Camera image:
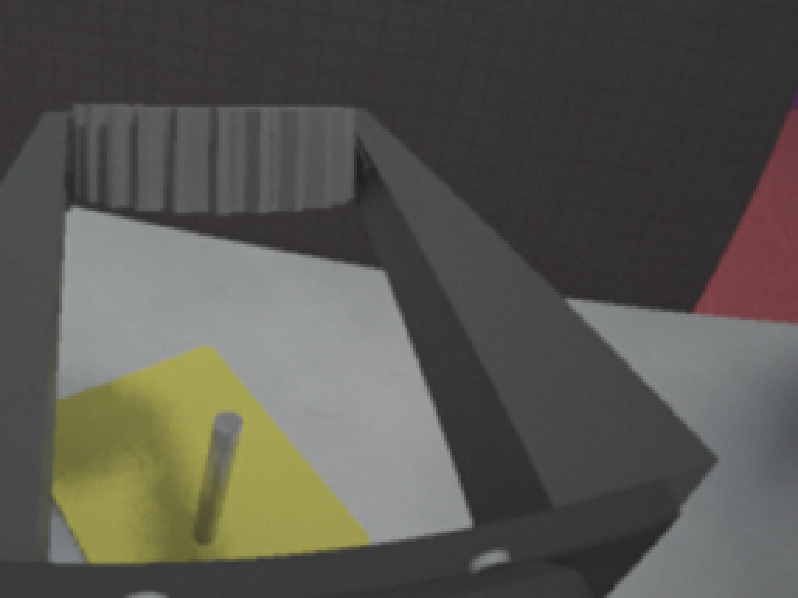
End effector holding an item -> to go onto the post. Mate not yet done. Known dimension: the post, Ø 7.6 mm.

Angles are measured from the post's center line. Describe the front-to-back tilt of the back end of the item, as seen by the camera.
Leaning away from the camera
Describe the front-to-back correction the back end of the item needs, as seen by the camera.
Leaning toward the camera
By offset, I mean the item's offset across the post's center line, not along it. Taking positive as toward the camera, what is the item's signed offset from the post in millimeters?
+5.0 mm
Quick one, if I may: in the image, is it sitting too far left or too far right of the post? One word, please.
left
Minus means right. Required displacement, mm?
-10.4 mm
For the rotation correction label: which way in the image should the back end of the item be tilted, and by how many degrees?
Right, 6°
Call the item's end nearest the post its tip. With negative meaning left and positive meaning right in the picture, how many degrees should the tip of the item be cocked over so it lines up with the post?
-6°
